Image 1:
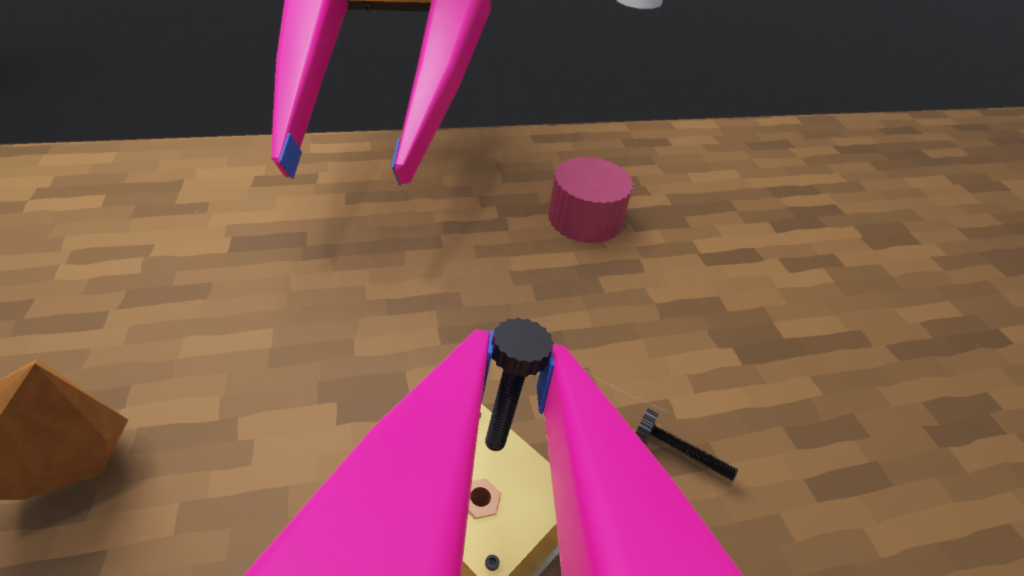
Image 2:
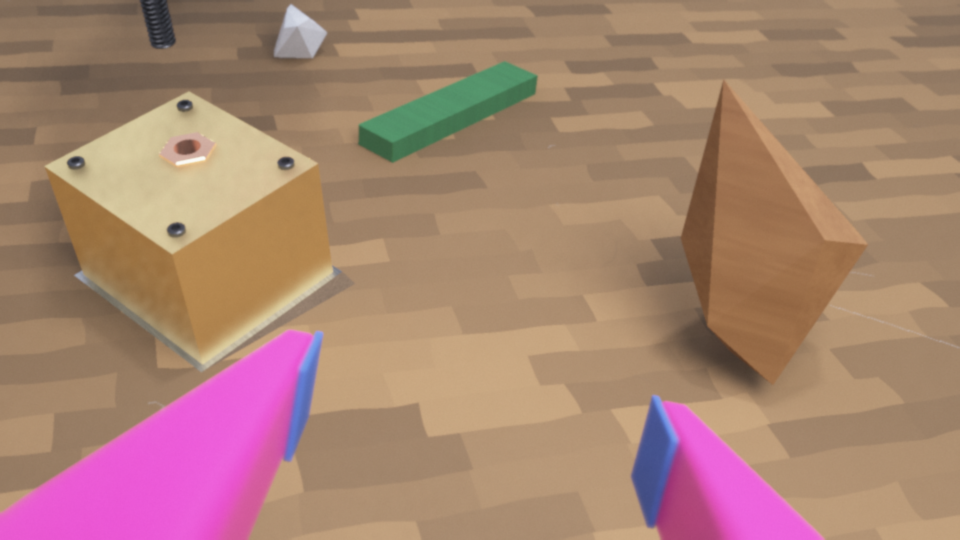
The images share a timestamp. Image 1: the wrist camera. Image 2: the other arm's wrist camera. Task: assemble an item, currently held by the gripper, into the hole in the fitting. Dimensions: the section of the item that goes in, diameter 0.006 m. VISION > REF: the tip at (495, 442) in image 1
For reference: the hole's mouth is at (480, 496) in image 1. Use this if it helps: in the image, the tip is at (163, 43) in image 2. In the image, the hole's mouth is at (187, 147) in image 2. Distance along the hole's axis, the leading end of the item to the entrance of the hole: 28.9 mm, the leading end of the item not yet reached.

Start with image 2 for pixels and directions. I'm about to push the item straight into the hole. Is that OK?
Yes. It's lined up and straight, so push it straight in.
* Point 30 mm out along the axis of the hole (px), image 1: (496, 440)
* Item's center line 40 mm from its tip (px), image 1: (522, 343)
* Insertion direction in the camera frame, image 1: [-0.18, 0.76, 0.62]
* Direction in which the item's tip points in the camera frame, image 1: [-0.18, 0.76, 0.62]
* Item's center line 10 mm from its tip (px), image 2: (153, 3)
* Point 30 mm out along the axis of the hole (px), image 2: (161, 39)
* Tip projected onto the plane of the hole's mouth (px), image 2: (188, 146)
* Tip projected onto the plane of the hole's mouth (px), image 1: (479, 497)
